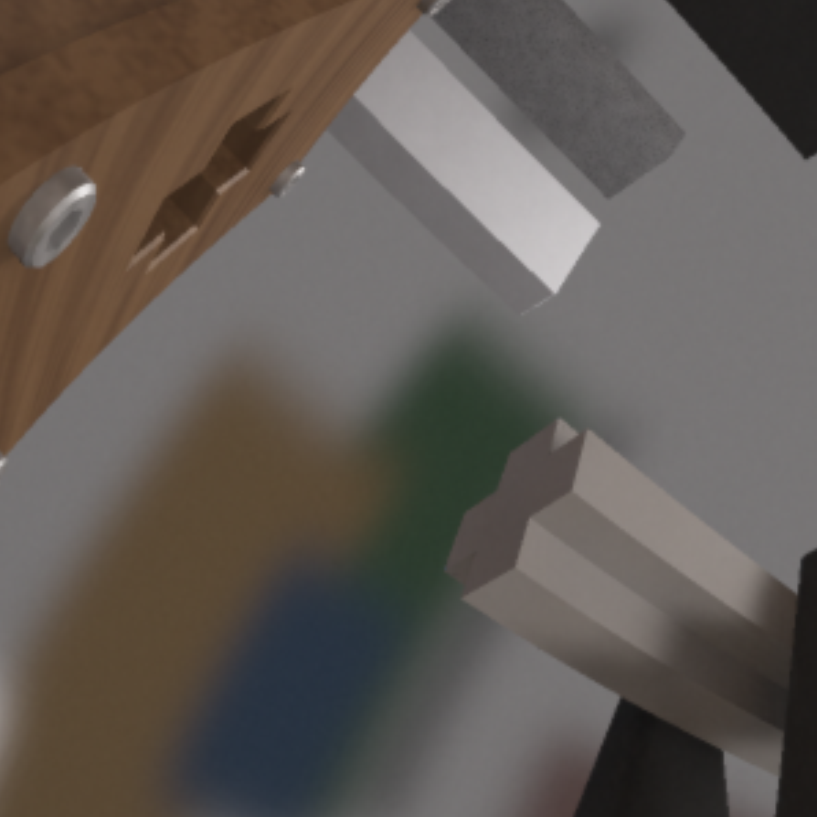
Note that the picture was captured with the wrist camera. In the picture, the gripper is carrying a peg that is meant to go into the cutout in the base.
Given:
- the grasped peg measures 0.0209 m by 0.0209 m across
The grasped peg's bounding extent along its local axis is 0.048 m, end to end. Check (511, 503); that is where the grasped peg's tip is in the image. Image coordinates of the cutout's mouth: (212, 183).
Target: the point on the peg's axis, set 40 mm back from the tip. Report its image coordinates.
(762, 674)
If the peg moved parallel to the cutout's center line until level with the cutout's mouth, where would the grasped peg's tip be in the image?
(178, 206)
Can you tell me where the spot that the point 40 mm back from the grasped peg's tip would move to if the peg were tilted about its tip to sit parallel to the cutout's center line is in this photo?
(762, 674)
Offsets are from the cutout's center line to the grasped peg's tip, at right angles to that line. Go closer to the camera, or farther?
Farther.
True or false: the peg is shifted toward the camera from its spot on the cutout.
True
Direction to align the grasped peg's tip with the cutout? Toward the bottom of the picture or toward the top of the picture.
up
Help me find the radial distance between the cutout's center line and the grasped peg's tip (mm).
6.4 mm
